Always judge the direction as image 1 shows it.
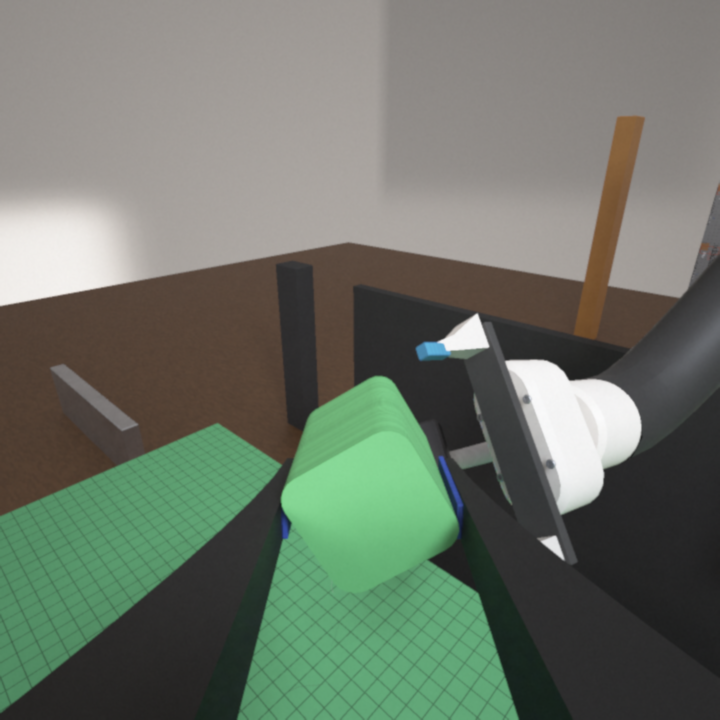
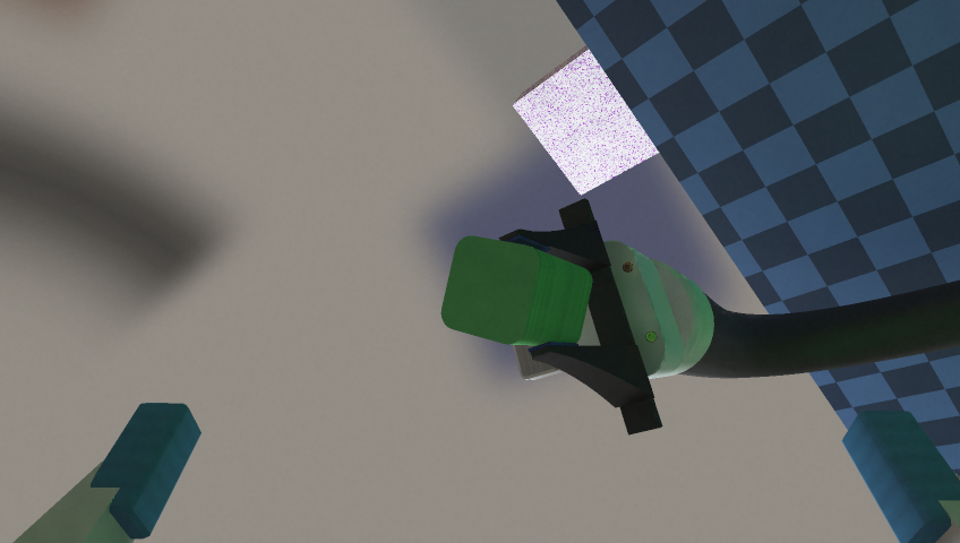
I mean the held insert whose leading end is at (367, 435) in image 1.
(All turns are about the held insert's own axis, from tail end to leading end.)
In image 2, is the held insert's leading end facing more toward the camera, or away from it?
Toward
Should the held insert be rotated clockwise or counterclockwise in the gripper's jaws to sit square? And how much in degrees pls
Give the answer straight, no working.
31 degrees clockwise
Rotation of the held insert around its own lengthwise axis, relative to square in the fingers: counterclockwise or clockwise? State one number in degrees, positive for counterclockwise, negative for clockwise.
31
